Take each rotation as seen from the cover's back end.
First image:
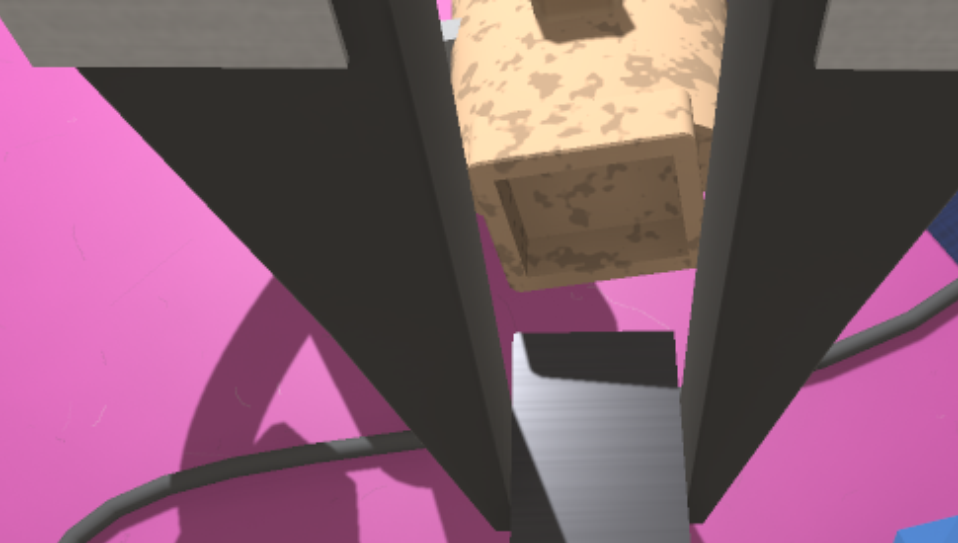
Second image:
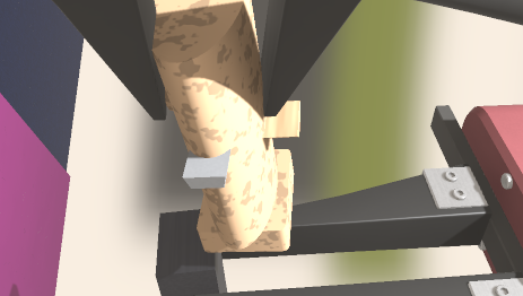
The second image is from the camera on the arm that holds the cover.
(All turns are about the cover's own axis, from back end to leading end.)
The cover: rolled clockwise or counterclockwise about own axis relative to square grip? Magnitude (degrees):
10° clockwise
